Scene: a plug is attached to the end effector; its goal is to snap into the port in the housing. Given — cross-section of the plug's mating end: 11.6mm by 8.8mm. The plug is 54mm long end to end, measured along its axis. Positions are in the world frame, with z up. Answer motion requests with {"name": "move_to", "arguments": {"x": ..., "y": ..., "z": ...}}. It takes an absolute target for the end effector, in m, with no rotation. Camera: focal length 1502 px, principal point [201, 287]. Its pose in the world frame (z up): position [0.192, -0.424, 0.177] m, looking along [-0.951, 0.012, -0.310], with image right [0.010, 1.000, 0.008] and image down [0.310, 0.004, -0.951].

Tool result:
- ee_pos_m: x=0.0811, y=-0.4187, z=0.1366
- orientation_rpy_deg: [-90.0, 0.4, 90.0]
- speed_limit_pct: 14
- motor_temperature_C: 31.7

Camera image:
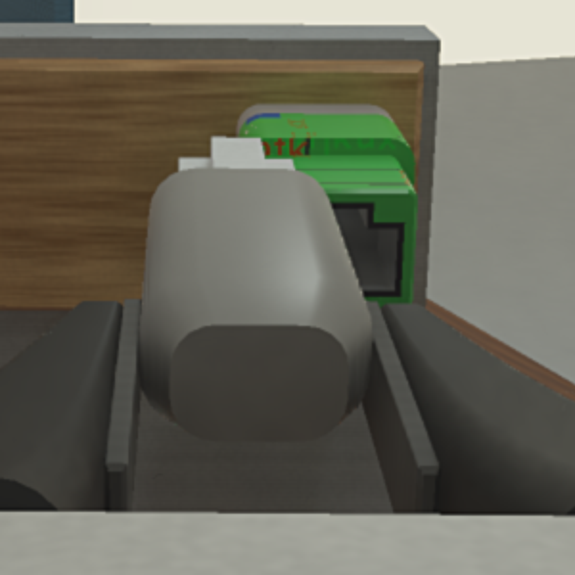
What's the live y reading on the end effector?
-0.4187 m
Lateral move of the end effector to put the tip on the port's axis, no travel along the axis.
{"name": "move_to", "arguments": {"x": 0.0811, "y": -0.4073, "z": 0.1285}}
